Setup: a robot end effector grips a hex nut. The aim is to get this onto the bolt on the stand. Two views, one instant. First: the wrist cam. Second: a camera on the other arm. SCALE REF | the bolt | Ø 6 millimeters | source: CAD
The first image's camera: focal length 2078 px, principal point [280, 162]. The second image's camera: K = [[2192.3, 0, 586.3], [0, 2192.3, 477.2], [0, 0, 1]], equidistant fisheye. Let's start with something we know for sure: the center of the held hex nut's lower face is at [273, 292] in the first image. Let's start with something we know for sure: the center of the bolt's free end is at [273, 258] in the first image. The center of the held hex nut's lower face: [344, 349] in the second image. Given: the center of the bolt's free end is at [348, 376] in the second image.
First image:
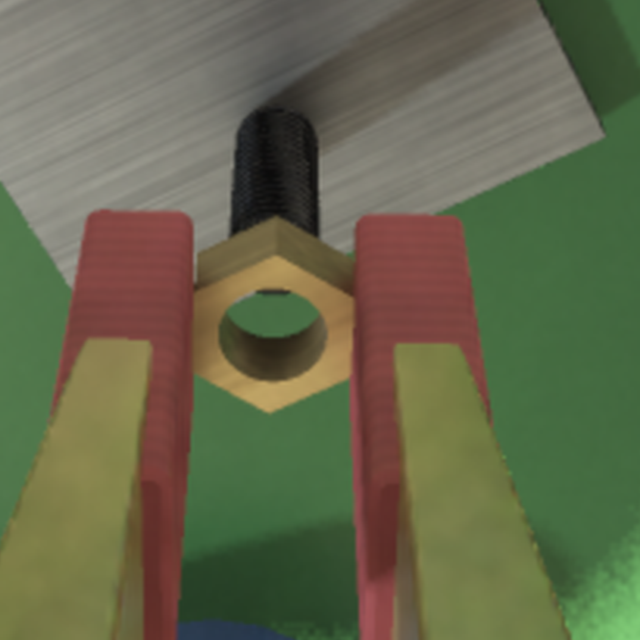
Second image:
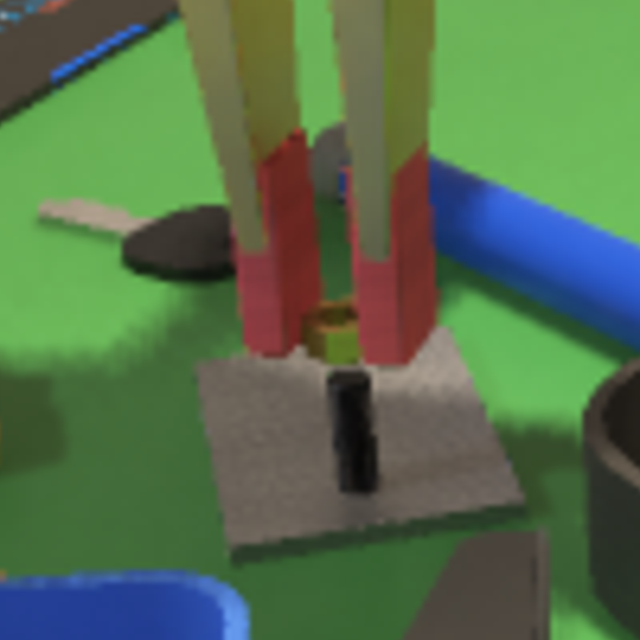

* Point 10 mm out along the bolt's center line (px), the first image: [272, 341]
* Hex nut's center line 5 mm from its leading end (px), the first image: [272, 334]
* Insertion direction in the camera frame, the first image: [0.01, -0.45, 0.89]
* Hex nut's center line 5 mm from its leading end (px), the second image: [341, 315]
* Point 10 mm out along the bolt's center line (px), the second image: [341, 307]
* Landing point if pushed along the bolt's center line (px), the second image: [347, 376]
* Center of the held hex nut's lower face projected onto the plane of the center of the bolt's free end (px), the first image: [273, 260]
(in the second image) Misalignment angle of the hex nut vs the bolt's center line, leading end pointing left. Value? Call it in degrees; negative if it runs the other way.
0
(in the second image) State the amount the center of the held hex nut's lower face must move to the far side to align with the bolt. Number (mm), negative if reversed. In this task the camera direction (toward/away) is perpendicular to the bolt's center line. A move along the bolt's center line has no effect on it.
0.2
